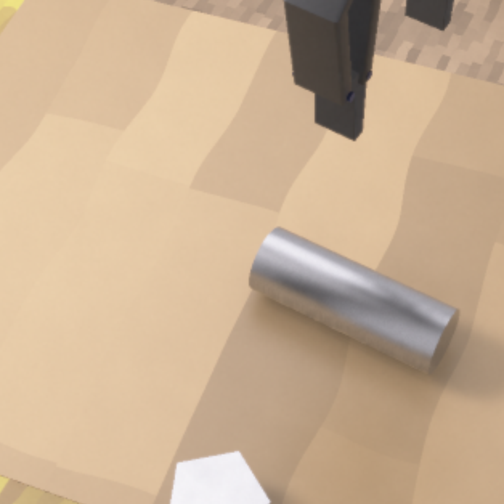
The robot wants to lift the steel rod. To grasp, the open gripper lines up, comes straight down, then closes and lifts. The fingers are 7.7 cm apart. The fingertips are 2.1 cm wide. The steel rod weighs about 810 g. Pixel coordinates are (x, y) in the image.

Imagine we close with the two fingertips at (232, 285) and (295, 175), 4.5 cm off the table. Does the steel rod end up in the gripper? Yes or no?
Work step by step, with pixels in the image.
Way in: clear.
Between the pads: nothing. They close 0.9 cm short of it.
Answer: No
